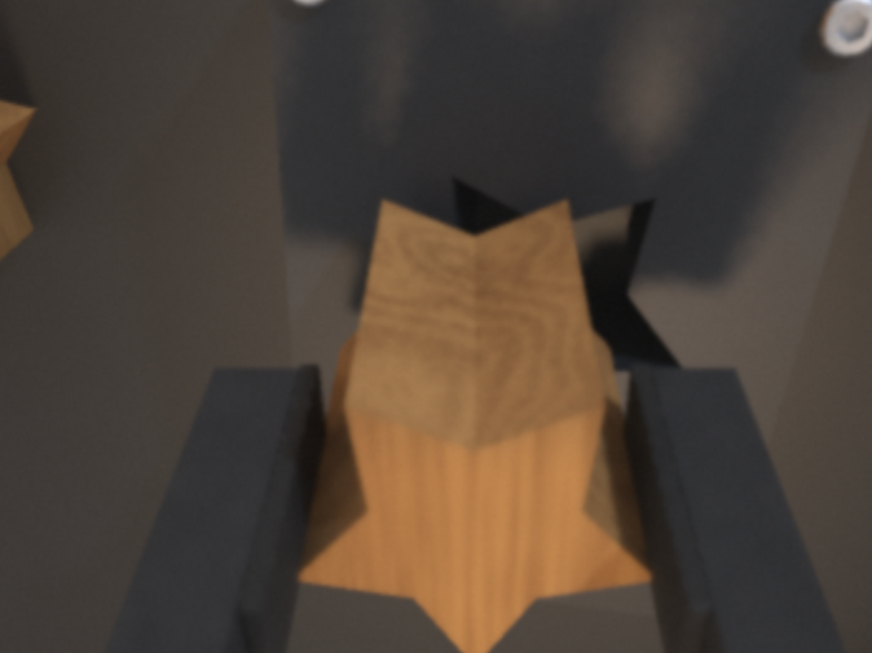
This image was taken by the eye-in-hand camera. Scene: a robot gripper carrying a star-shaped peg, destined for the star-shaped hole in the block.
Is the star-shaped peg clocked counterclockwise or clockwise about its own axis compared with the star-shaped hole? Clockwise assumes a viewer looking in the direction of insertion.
Counterclockwise
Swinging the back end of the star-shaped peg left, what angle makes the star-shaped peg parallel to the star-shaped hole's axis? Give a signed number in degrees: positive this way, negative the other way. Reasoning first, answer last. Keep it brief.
Leading end at (474, 310)
30 mm back along its center line: (474, 439)
If it were straight, that would be at (443, 436)
The difference has a component of 31.6 px right
At about 8.49 px/mm, that's 31.6 / 8.49 = 3.7 mm
Its back end leans asin(3.7 / 30) = 7° that way, so its leading end points left
Answer: 7
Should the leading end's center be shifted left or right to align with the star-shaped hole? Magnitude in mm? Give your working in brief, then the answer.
Leading end at (474, 310), star-shaped hole at (539, 308)
Gap along the axis ≈ 3.6 mm
Pushed straight in, it lands at (477, 297)
Its miss has a component of 62.8 px left
Scale that way ≈ 6.88 px/mm
Offset = 62.8 / 6.88 = 9.1 mm
Answer: 9.1 mm right
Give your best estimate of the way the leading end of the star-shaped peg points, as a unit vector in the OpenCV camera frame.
[0.00, -0.60, 0.80]
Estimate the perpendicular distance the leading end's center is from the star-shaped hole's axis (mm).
9.1
